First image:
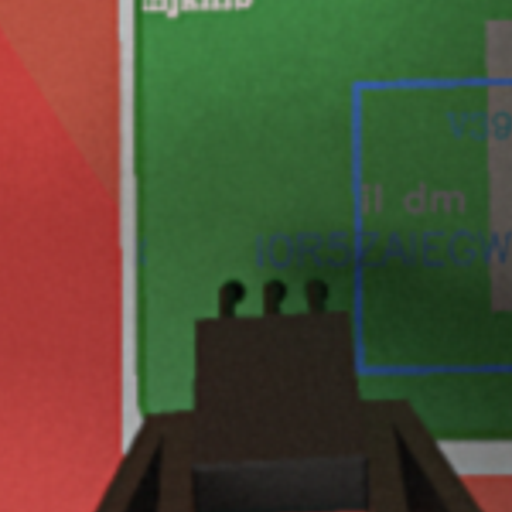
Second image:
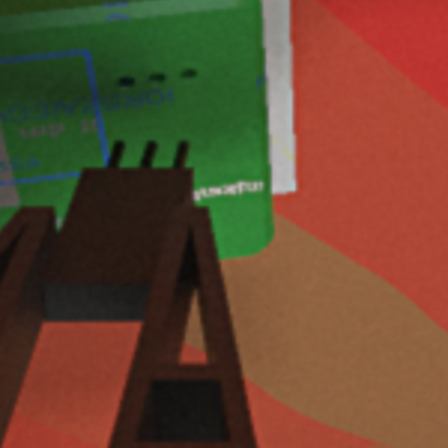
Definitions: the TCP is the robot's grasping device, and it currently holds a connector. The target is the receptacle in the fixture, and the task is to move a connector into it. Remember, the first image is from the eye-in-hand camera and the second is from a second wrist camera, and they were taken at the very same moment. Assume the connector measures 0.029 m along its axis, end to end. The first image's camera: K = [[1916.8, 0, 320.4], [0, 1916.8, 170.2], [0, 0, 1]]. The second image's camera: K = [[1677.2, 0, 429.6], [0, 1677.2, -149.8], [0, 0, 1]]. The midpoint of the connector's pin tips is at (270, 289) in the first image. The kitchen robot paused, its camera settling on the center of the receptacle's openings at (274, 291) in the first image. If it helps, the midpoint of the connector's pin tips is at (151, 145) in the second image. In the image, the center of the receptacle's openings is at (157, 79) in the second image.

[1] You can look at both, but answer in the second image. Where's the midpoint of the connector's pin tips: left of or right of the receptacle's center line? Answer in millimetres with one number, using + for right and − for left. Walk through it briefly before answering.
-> Tip at (151, 145), receptacle at (157, 79)
Gap along the axis ≈ 8.5 mm
Pushed straight in, it lands at (147, 81)
Its miss has a component of 10.2 px left
Scale that way ≈ 9.05 px/mm
Offset = 10.2 / 9.05 = 1.1 mm
Final answer: -1.1
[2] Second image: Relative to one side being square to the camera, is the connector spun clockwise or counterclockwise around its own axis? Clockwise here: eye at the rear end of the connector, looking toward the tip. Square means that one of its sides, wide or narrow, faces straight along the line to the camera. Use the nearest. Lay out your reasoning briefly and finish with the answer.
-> Across its tip, its midline runs from (113, 145) to (189, 145)
Square to the camera, that would run from (114, 135) to (188, 155)
So it's rolled about 18° counterclockwise
Final answer: counterclockwise
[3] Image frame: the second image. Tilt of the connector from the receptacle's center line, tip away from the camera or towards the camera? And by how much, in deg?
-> away, 26 deg
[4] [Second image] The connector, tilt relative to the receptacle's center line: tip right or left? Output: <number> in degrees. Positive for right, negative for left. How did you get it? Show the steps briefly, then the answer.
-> Tip at (151, 145)
20 mm back along its center line: (119, 250)
If it were straight, that would be at (163, 312)
The difference has a component of 38.5 px left
At about 10.26 px/mm, that's 38.5 / 10.26 = 3.8 mm
Its rear end leans asin(3.8 / 20) = 11° that way, so its tip points right
Final answer: 11
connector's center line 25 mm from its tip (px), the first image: (279, 461)
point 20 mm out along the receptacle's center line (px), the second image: (169, 235)
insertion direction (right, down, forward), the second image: [-0.17, -0.72, 0.67]
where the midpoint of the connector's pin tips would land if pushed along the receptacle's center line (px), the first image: (288, 287)
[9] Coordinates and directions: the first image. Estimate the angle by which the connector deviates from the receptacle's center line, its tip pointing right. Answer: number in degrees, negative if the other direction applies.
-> -10
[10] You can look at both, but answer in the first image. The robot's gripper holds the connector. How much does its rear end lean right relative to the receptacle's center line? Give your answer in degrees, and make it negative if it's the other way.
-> 10
